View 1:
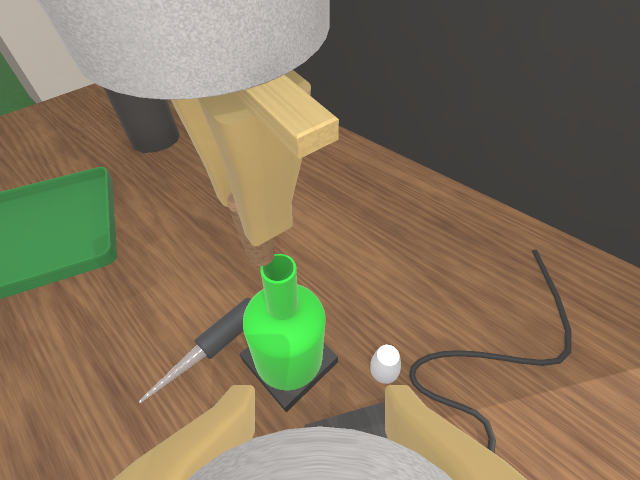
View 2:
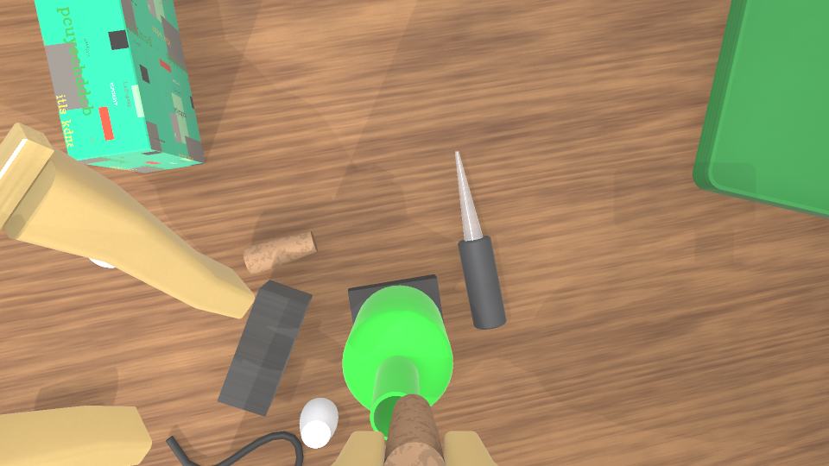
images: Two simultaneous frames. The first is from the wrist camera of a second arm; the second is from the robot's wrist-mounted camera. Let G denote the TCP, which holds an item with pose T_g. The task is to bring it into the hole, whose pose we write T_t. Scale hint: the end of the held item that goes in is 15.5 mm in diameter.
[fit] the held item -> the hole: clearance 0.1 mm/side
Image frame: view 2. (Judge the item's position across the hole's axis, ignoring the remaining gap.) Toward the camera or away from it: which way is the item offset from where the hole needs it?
Toward
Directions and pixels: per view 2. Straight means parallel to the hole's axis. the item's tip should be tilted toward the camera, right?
yes
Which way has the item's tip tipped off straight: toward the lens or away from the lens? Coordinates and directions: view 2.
Away from the lens, by 2.6°.
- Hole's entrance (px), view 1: (278, 267)
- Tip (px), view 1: (261, 255)
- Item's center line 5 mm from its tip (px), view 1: (260, 249)
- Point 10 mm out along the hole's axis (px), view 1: (277, 256)
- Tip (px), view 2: (412, 413)
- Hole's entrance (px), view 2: (395, 417)
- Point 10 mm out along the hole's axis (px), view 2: (395, 430)
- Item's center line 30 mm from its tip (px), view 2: (413, 455)
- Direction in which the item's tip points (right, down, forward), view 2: [-0.02, -0.02, 1.00]
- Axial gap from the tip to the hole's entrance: 8.8 mm
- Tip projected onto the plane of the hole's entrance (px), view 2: (411, 402)
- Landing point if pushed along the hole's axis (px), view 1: (263, 265)
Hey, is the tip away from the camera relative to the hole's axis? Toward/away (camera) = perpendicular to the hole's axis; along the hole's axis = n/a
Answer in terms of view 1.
Yes
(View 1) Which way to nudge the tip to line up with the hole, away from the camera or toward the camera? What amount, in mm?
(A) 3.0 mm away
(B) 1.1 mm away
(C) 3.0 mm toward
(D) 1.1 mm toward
C
